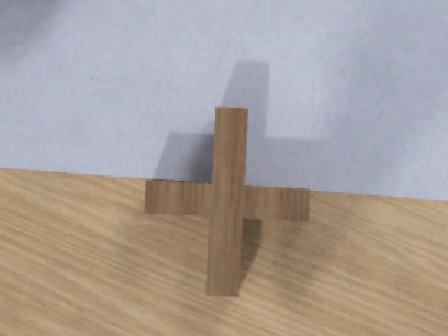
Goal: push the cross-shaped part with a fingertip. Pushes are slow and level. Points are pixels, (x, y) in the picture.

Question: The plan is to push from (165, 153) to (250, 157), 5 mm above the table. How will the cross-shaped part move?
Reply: It slides, and turns clockwise by about 35° (seen from above).
